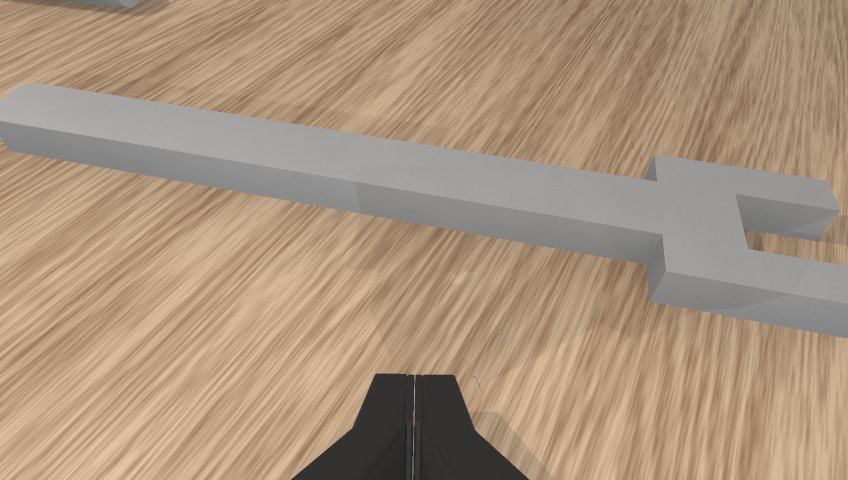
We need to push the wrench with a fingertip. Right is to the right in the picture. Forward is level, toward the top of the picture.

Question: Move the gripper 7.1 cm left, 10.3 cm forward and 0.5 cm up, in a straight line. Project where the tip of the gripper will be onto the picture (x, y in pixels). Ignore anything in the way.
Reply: [219, 124]

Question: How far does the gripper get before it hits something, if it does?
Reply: About 9.3 cm
